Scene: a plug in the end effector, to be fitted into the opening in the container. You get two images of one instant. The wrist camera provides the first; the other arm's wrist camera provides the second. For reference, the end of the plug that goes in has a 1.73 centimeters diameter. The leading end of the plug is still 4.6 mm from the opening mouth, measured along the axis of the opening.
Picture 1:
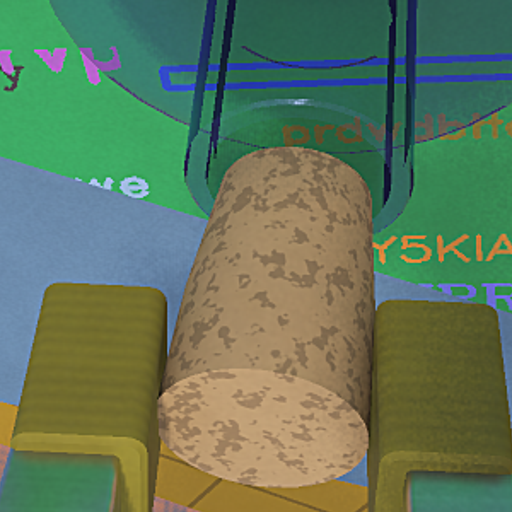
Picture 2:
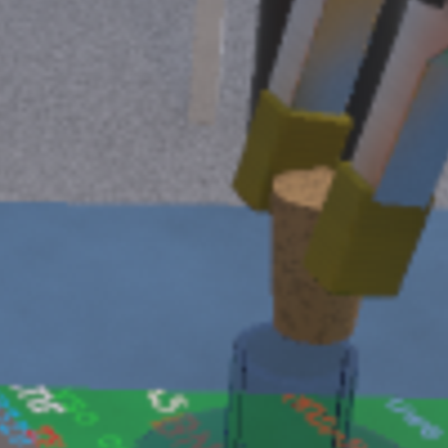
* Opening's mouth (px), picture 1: [298, 181]
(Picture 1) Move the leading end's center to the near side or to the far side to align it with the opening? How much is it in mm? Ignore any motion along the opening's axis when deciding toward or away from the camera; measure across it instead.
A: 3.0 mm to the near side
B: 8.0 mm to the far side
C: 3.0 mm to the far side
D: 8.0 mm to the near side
C
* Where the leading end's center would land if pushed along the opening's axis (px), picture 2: [311, 348]
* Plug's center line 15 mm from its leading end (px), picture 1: [276, 326]
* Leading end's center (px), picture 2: [314, 325]
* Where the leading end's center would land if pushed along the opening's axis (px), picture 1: [299, 161]
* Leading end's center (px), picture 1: [296, 197]
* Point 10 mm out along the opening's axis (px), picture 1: [291, 261]
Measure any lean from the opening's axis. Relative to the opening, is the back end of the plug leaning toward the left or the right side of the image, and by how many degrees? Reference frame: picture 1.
Toward the left side, 3 degrees
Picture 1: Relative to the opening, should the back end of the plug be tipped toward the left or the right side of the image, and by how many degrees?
Toward the right side, 3 degrees
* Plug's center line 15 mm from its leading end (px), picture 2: [321, 247]
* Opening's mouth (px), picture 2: [296, 350]
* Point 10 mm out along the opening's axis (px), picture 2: [302, 301]
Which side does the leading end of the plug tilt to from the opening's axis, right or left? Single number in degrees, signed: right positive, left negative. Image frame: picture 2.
2
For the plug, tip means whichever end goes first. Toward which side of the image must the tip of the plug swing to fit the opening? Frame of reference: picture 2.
Left
